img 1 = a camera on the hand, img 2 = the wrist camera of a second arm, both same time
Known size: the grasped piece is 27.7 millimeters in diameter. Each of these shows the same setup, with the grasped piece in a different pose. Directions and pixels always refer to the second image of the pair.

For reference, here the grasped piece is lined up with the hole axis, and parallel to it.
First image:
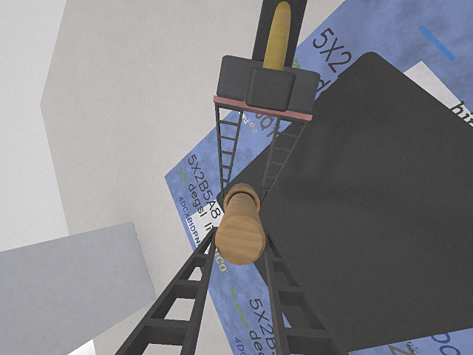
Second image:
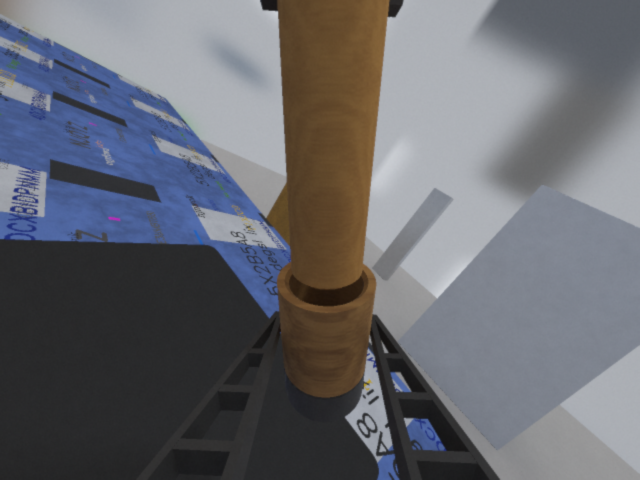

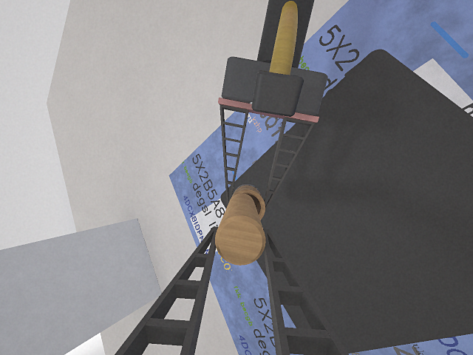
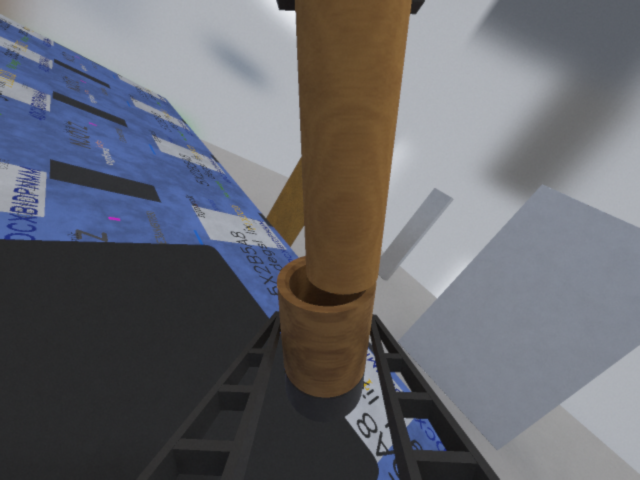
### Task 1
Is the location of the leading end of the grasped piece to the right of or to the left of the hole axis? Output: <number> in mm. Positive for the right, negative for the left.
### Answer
6.0

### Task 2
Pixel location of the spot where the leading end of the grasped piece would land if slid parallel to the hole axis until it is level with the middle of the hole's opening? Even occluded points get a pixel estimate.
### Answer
[341, 280]

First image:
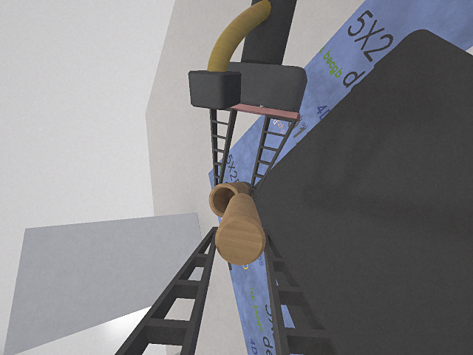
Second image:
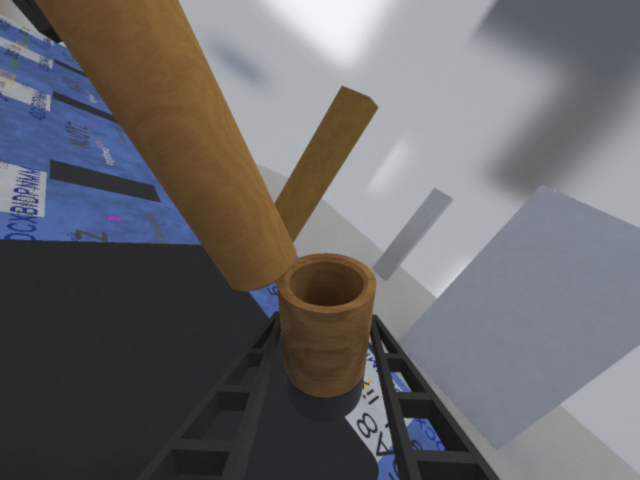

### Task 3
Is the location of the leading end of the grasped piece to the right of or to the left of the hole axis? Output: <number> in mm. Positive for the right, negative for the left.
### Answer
-23.8

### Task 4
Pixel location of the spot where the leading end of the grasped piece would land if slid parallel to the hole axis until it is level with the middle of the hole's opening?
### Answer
[266, 280]

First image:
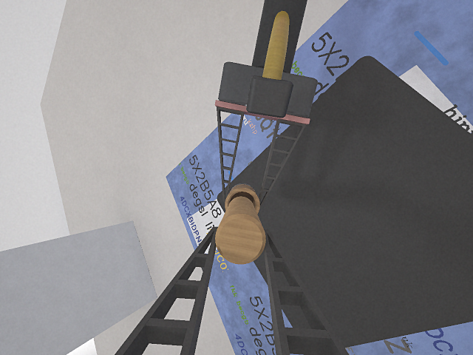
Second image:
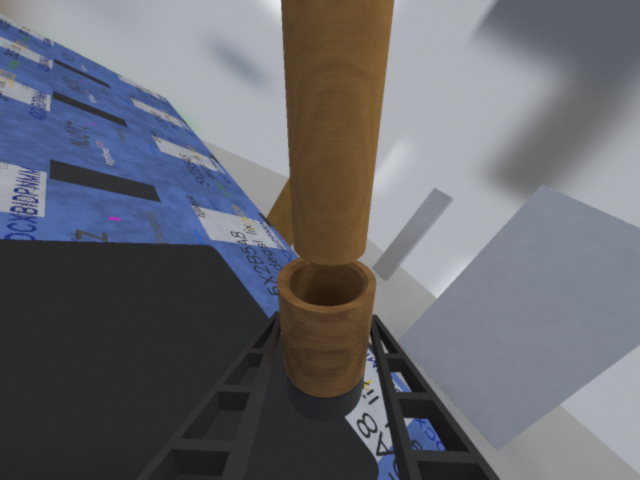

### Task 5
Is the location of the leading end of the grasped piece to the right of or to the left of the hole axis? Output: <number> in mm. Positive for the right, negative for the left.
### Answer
0.8

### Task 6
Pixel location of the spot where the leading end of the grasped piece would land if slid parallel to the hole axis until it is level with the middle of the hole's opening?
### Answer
[328, 274]

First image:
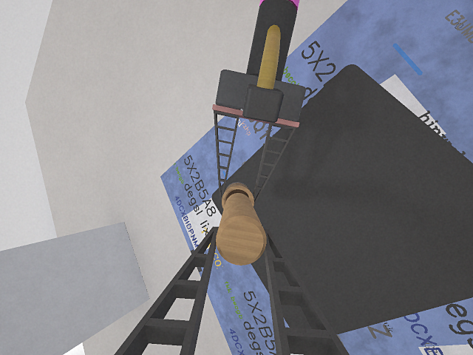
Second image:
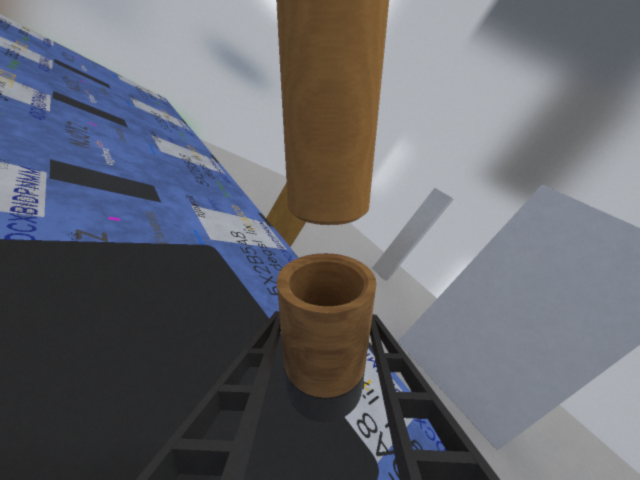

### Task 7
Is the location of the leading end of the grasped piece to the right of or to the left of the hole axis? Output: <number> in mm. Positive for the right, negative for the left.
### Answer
0.1

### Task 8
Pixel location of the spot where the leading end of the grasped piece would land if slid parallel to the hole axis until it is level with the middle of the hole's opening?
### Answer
[326, 279]

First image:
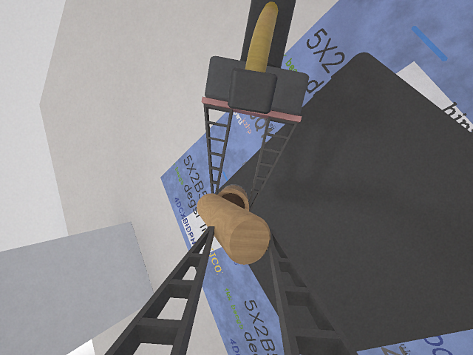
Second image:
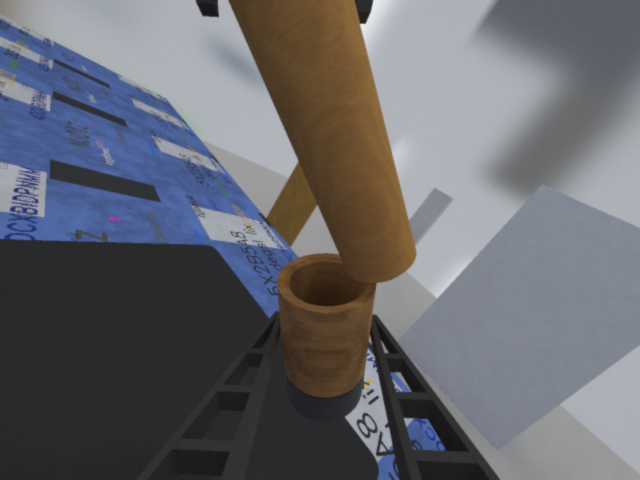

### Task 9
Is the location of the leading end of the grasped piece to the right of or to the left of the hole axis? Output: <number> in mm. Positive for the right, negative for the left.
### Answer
20.8

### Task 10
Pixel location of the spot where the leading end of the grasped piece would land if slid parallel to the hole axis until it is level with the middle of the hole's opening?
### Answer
[378, 276]
